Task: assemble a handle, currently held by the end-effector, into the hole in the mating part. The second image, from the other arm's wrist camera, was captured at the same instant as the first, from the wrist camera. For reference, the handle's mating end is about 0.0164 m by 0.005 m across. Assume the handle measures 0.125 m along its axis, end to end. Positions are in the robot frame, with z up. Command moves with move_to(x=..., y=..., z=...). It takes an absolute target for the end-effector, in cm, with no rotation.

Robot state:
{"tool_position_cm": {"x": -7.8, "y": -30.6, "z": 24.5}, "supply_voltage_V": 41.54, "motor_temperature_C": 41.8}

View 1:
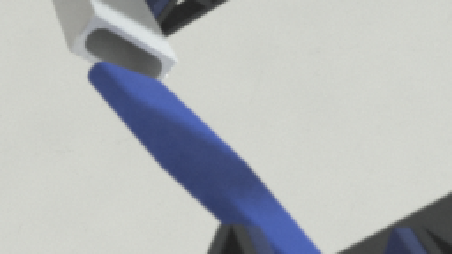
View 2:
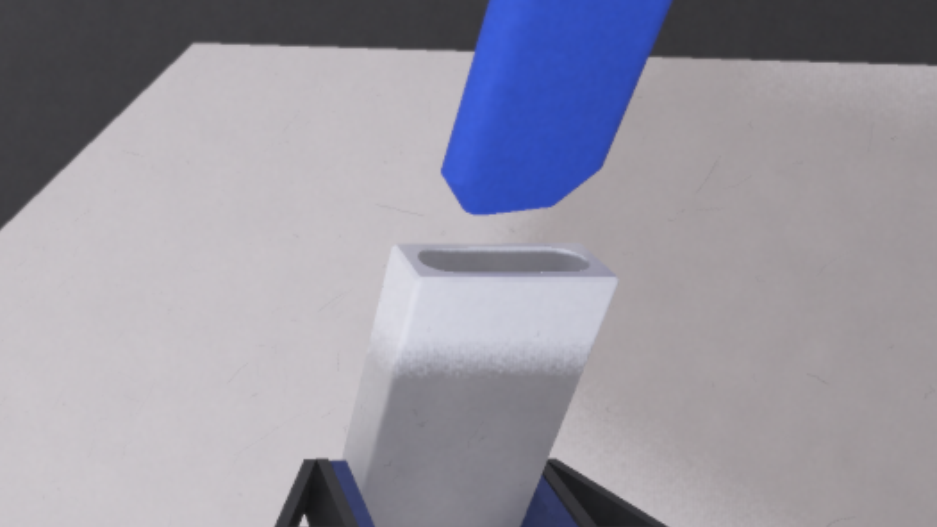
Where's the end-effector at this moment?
{"x": -7.8, "y": -30.6, "z": 24.5}
